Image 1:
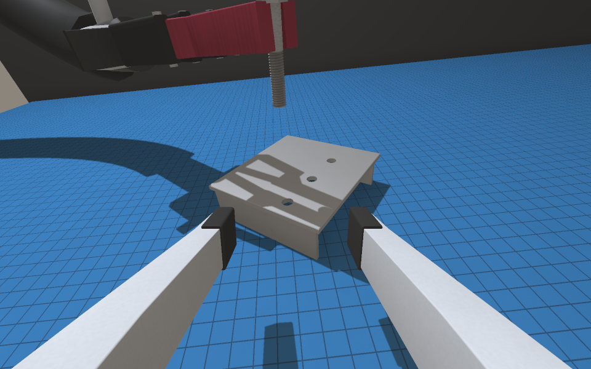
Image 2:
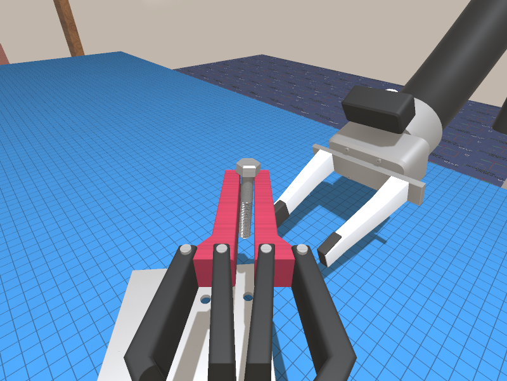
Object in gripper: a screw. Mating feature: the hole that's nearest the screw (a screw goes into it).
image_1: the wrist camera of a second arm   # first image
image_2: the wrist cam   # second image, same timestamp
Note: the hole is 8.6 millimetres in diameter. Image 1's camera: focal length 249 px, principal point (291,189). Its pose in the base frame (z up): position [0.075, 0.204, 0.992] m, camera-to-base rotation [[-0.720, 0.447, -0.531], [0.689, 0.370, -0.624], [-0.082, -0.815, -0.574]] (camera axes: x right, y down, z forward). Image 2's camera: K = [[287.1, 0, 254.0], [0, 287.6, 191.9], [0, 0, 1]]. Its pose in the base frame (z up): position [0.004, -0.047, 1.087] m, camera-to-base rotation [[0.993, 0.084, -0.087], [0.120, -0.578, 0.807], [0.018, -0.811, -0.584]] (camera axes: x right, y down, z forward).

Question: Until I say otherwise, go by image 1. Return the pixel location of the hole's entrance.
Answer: (287,201)
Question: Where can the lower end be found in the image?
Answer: (279,105)
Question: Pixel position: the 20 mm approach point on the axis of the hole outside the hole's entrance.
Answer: (284,178)
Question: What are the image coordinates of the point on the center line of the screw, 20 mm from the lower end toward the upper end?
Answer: (276,68)
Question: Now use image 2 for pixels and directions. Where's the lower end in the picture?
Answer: (244,235)
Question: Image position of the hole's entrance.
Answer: (248,296)
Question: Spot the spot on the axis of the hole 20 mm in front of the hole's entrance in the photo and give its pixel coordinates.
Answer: (248,280)
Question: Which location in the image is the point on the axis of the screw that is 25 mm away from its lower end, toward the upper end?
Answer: (246,204)
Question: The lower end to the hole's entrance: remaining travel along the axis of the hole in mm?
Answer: 68.9 mm
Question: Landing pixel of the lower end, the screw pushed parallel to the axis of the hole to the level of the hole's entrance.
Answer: (244,296)
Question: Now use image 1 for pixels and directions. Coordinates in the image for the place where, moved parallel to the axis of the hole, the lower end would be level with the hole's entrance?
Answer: (289,199)
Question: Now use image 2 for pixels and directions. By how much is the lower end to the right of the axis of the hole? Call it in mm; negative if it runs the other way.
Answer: -2.7
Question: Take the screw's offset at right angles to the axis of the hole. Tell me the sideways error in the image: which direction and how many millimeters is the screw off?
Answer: Left, 2.7 mm
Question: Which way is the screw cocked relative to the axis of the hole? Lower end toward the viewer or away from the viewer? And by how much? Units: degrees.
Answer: 5.0° toward
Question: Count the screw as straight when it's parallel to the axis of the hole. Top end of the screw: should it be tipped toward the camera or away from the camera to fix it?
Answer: toward
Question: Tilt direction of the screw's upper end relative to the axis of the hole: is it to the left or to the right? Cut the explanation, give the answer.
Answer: Right
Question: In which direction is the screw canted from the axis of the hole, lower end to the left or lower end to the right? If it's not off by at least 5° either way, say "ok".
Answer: ok
